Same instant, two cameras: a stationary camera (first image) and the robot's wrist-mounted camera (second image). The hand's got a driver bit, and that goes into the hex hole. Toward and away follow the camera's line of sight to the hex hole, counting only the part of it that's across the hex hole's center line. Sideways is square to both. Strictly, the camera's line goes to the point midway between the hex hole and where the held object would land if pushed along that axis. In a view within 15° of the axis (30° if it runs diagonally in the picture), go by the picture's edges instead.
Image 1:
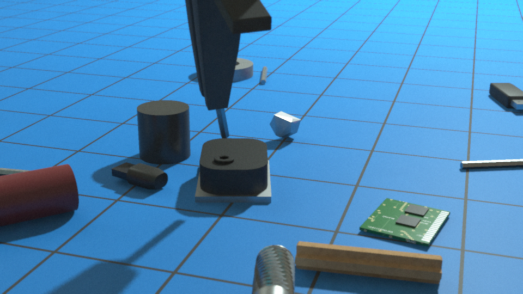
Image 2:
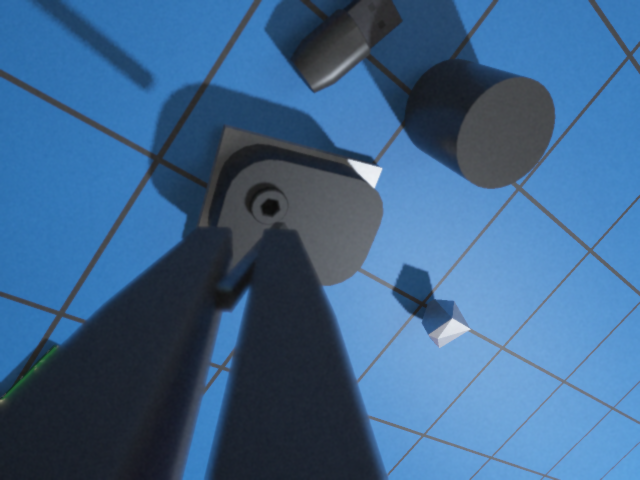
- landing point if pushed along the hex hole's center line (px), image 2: (269,210)
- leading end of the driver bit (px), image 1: (225,135)
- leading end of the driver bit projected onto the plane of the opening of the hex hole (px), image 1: (225,157)
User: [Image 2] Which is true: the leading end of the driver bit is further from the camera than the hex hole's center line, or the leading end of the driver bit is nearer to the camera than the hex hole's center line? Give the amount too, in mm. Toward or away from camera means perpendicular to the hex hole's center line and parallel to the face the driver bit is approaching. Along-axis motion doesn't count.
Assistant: further, 0.5 mm
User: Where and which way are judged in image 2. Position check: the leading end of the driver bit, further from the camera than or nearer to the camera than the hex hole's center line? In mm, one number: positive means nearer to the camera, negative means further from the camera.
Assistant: -0.5
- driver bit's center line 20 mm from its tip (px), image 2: (263,250)
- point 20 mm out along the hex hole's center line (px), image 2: (289,241)
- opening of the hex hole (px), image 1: (223,157)
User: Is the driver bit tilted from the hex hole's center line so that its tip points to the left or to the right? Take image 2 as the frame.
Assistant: right
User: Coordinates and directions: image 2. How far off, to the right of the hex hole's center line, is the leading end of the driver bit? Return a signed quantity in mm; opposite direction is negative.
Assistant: -0.6
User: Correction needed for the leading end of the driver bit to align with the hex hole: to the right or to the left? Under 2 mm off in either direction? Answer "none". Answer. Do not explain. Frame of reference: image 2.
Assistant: none
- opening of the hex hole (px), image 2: (270,207)
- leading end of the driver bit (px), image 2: (280,229)
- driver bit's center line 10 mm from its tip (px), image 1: (222,122)
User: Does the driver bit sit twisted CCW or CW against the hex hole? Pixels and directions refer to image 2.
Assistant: It sits twisted 17° CCW.
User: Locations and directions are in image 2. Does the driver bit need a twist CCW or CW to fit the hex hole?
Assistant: It needs a 17° twist CW.
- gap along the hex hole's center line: 12.1 mm
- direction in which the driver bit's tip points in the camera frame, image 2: [0.10, -0.24, 0.96]
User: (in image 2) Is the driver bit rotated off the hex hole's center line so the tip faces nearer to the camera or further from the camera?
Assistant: further
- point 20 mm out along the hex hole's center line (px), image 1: (223,121)
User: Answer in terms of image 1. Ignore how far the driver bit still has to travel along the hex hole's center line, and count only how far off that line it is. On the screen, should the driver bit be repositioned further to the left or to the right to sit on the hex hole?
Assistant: It should be repositioned further to the left.
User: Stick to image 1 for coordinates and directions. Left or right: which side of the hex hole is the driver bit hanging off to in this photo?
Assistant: right
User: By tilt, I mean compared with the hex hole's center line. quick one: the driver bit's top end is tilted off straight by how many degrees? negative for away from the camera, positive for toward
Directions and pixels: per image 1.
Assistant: +27°
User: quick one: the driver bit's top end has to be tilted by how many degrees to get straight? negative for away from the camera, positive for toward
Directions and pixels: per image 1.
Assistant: -27°
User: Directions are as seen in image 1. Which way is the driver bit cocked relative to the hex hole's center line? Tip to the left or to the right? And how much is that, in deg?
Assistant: right, 7°
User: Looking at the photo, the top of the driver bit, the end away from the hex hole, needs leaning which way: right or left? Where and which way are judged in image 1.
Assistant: right
